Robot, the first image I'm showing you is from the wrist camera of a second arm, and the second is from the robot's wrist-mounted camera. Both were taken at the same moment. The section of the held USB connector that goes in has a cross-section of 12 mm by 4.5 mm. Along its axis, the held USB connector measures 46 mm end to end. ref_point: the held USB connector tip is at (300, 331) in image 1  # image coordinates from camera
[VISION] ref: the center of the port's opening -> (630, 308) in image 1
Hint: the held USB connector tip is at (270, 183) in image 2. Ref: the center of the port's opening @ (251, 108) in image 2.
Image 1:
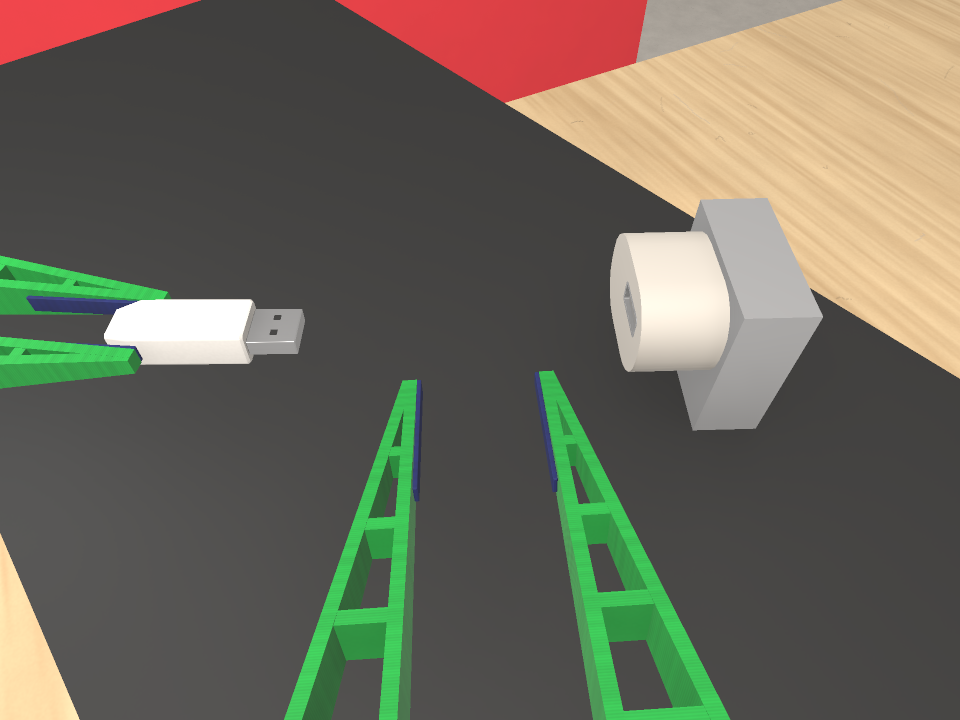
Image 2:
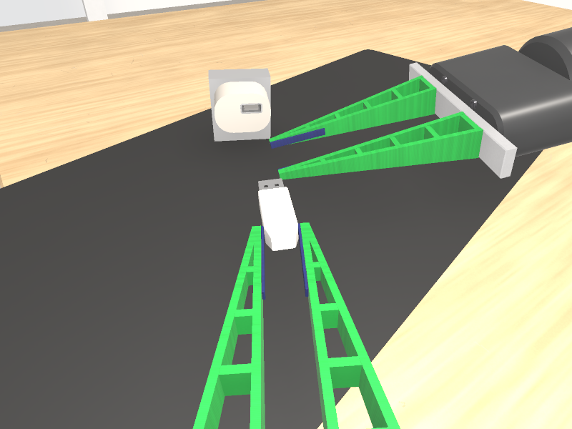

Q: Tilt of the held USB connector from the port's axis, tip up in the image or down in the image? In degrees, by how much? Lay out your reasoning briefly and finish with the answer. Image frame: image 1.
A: Tip at (300, 331)
30 mm back along its center line: (179, 331)
If it were straight, that would be at (181, 334)
The difference has a component of 2.3 px up in the image
At about 3.98 px/mm, that's 2.3 / 3.98 = 0.6 mm
Its tail end leans asin(0.6 / 30) = 1° that way, so its tip points down in the image
=> Down, 1°

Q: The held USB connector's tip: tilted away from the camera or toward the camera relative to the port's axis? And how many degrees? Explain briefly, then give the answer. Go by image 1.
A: If it were straight, the held USB connector would be seen about 105° from end-on
It's seen about 103° from end-on
Its tail end leans 105 - 103 = 2° toward the camera, so its tip points away from the camera
=> Away, 2°

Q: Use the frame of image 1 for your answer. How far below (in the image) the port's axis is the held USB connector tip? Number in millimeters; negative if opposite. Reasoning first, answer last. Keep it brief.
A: Tip at (300, 331), port at (630, 308)
Gap along the axis ≈ 83.5 mm
Pushed straight in, it lands at (629, 322)
Its miss has a component of 13.8 px down in the image
Scale that way ≈ 3.96 px/mm
Offset = 13.8 / 3.96 = 3.5 mm
=> +3.5
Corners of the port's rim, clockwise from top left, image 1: (627, 283), (636, 320), (632, 334), (624, 297)
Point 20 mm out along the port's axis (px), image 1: (551, 310)
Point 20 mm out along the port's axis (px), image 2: (254, 122)
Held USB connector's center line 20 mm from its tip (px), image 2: (275, 206)
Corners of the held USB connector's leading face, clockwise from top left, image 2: (258, 180), (281, 177), (282, 185), (258, 188)
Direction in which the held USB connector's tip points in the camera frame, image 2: [-0.14, -0.60, 0.78]
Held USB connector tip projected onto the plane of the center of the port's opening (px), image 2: (255, 111)

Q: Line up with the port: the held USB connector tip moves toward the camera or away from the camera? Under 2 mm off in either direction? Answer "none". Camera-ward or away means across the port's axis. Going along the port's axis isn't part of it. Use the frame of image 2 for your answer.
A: Toward
